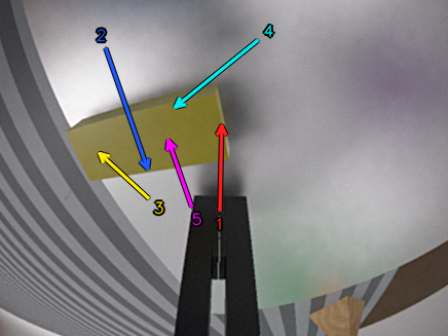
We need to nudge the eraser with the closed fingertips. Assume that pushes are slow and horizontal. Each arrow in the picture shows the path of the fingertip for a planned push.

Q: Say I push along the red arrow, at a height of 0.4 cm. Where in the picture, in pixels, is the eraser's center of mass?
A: (144, 136)

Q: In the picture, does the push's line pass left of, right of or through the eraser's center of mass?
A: Right of it

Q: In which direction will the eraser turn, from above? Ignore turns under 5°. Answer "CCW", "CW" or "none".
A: CCW
